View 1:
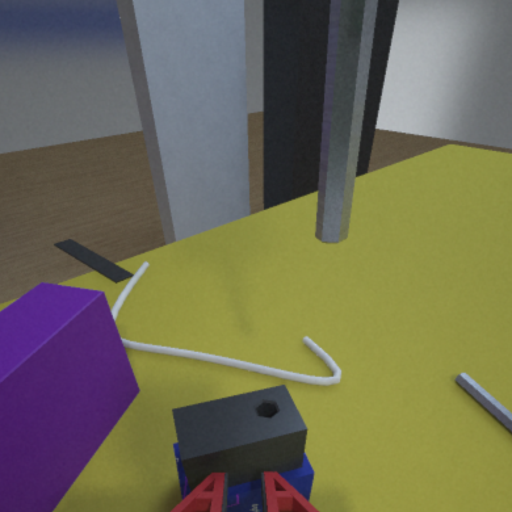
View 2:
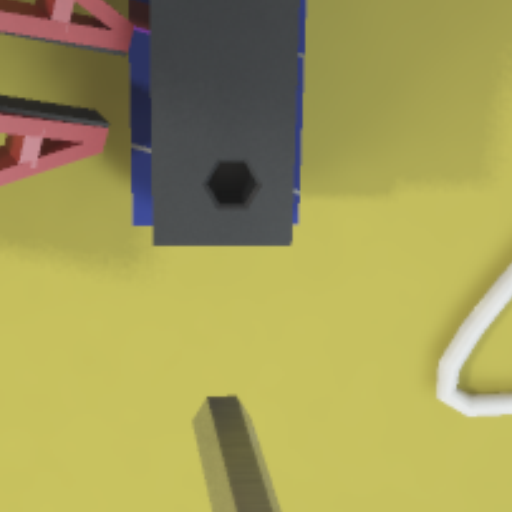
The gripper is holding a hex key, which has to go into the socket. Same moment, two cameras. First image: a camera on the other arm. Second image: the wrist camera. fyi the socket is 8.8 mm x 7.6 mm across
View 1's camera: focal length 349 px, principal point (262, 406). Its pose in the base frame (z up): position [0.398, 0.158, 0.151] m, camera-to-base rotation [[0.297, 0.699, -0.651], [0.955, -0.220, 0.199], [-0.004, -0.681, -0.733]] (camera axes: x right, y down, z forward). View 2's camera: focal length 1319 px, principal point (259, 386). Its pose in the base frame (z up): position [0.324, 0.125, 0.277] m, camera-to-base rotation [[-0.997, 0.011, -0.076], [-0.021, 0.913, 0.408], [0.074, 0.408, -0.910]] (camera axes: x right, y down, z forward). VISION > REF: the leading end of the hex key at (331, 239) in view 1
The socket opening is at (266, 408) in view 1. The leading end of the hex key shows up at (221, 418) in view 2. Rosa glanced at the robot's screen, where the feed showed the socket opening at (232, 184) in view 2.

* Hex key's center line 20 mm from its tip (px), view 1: (340, 140)
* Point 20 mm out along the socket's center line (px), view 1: (267, 369)
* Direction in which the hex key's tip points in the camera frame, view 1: [0.03, 0.72, 0.69]
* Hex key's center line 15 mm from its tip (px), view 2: (234, 468)
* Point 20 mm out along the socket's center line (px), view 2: (239, 217)
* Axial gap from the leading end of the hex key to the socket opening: 63.6 mm
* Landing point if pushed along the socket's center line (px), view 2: (204, 267)
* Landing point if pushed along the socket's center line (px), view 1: (308, 408)
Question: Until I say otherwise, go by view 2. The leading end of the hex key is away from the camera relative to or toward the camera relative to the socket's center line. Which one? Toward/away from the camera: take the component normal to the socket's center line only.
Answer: Away
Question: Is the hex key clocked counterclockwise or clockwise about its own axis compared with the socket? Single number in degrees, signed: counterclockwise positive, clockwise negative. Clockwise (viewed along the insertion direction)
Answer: 0
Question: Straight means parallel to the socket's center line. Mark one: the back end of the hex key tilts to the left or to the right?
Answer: right
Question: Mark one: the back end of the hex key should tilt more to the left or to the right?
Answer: left
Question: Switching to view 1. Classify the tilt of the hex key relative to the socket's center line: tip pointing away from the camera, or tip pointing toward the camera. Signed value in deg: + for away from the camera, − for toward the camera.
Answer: -3
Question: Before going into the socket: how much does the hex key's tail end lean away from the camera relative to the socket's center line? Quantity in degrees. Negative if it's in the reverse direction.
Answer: 3
